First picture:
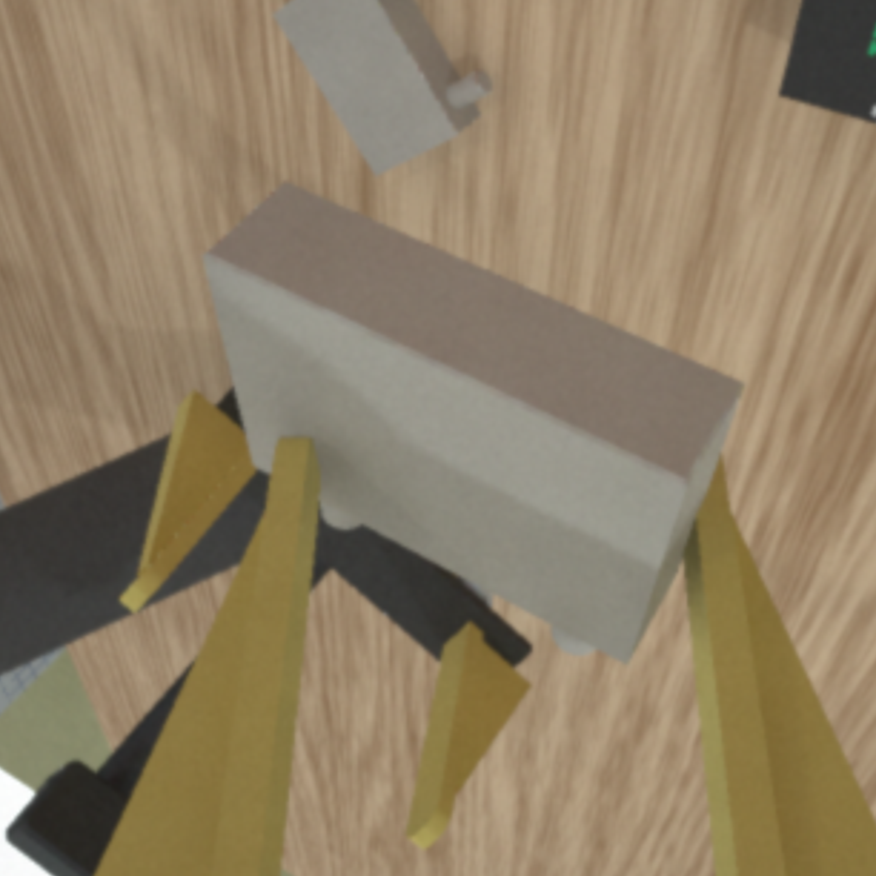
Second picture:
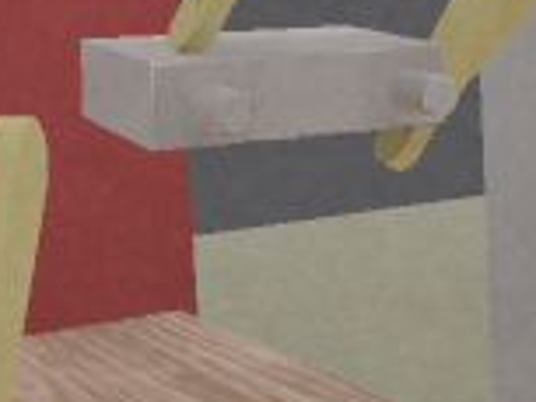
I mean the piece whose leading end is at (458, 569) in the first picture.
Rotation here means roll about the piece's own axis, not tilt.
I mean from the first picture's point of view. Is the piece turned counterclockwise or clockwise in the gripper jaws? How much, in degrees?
30° clockwise
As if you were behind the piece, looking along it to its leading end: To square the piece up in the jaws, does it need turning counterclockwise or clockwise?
Counterclockwise
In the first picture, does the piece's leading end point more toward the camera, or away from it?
Away
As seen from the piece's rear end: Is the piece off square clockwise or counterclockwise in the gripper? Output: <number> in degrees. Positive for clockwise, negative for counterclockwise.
30
